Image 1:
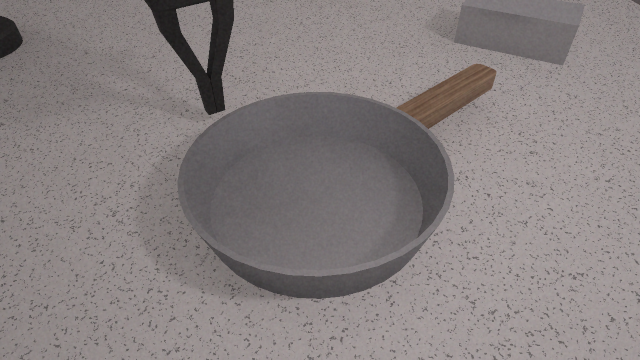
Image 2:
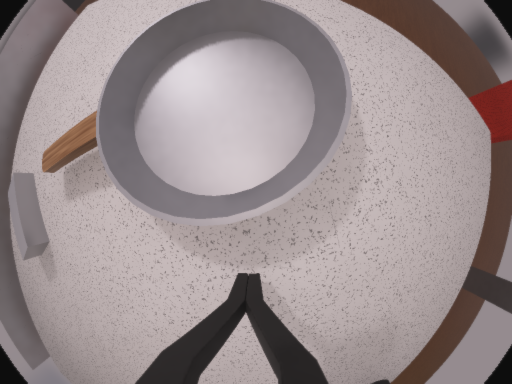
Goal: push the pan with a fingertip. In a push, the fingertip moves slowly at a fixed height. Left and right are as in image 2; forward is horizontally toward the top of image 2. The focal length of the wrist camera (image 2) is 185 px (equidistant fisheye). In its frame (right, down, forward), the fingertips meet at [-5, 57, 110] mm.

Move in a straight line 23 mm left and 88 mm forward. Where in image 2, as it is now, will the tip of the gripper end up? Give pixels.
[211, 141]

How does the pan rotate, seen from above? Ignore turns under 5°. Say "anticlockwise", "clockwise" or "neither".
neither
